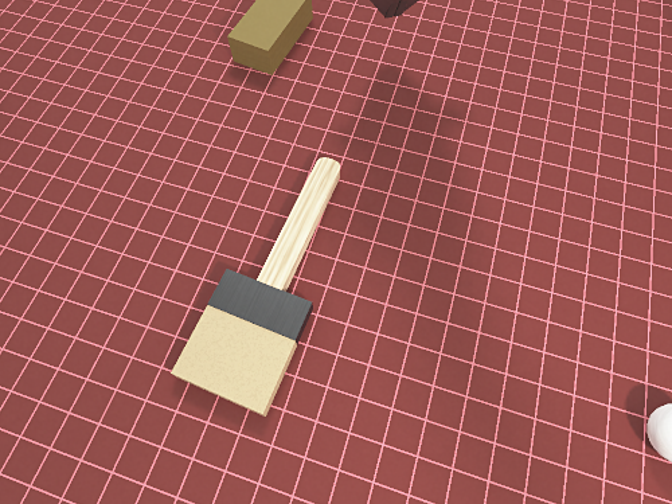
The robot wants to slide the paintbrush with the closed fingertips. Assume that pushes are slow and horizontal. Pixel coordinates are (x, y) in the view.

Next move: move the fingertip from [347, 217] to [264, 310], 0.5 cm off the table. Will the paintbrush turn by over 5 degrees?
No
